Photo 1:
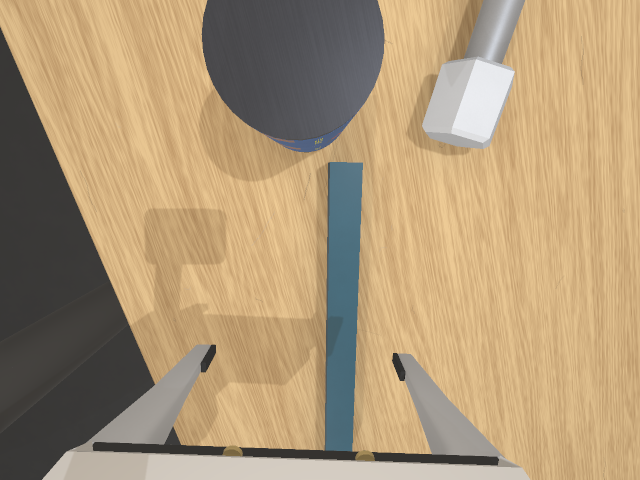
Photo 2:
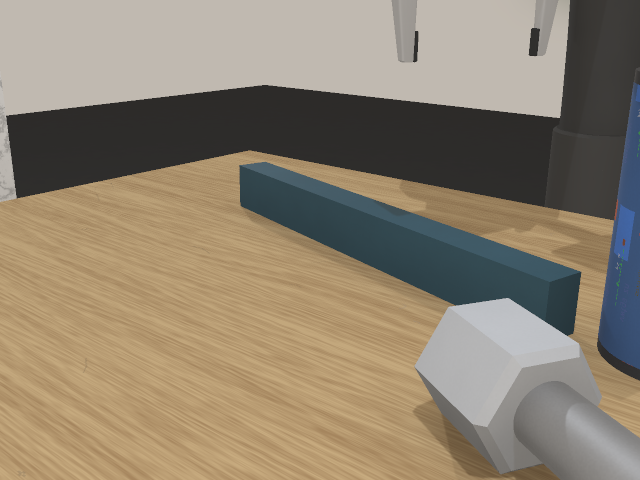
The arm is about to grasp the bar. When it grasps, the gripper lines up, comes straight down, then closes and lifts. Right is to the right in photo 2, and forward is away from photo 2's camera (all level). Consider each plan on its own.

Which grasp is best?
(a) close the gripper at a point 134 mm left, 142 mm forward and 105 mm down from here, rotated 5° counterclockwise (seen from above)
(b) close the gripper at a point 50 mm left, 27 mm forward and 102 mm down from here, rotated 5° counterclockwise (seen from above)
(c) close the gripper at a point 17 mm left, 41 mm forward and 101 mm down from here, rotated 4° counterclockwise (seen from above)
(b)

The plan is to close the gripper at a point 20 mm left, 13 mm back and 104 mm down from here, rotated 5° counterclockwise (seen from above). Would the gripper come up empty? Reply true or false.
false

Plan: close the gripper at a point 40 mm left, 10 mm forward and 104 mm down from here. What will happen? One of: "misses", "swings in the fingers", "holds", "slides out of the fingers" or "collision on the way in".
holds
